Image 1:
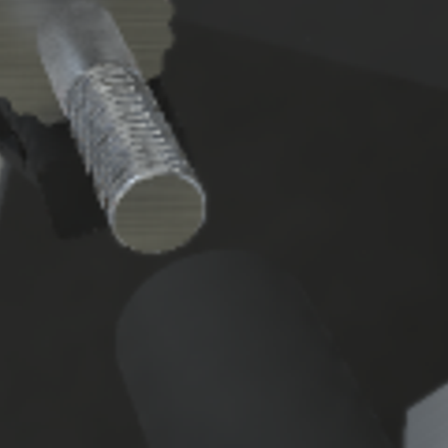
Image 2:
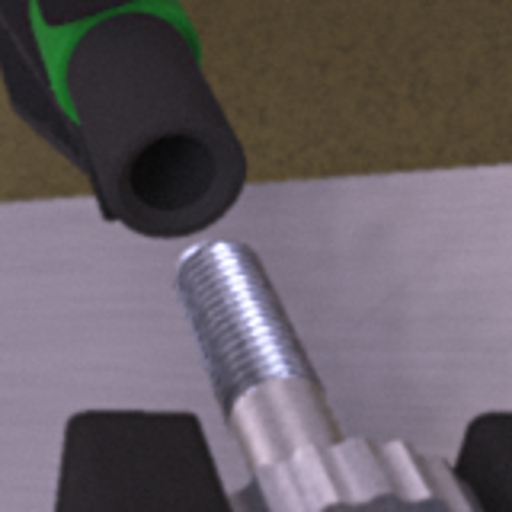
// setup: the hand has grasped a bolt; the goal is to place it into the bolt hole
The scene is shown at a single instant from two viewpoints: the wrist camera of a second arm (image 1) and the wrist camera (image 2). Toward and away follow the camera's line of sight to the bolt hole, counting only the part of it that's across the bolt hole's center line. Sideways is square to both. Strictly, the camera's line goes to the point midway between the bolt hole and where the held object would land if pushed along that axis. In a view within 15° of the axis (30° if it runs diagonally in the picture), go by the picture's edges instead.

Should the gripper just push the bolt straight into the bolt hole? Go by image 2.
Yes. It's lined up and straight, so guide it straight in.
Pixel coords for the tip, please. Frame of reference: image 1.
(158, 214)
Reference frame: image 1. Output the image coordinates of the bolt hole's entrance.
(210, 329)
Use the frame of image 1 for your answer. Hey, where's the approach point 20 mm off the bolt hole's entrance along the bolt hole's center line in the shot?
(148, 197)
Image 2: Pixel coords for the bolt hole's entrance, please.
(176, 180)
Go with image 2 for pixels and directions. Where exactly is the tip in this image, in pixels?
(215, 272)
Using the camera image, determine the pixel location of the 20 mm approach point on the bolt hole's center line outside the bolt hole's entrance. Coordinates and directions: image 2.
(224, 289)
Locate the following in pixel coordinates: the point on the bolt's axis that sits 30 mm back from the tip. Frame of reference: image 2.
(312, 493)
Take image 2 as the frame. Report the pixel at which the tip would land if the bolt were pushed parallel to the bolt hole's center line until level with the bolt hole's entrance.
(175, 181)
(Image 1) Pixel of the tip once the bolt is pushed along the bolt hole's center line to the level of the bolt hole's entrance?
(212, 328)
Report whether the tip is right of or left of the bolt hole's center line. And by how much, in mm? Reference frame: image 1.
Right, 0.1 mm
